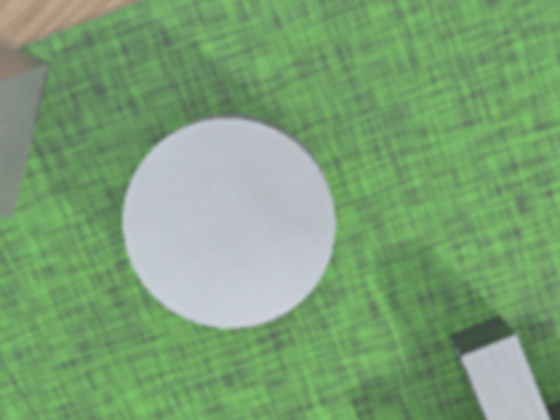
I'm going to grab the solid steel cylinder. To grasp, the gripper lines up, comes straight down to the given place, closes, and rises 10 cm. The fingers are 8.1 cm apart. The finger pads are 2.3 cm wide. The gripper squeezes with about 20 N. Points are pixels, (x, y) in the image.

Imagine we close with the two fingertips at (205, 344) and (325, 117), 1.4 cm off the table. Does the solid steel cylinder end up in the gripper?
Yes
